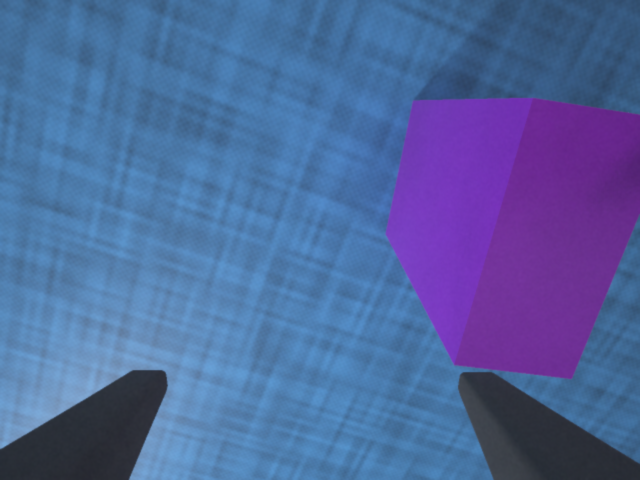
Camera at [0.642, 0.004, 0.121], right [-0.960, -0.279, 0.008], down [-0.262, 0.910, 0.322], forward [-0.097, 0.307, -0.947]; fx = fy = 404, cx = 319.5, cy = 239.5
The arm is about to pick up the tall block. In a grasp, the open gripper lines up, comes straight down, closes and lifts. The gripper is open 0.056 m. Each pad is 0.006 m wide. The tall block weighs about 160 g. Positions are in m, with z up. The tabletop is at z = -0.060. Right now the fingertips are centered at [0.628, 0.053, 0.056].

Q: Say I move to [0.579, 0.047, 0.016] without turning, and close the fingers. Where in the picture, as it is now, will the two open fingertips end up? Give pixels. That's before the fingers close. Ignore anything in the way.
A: [383, 312] and [572, 314]

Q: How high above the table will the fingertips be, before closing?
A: 0.076 m

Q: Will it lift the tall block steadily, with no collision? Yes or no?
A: Yes

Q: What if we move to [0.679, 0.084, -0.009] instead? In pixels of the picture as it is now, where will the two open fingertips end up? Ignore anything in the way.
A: [72, 298] and [231, 299]

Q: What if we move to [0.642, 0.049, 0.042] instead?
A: [129, 307] and [383, 309]
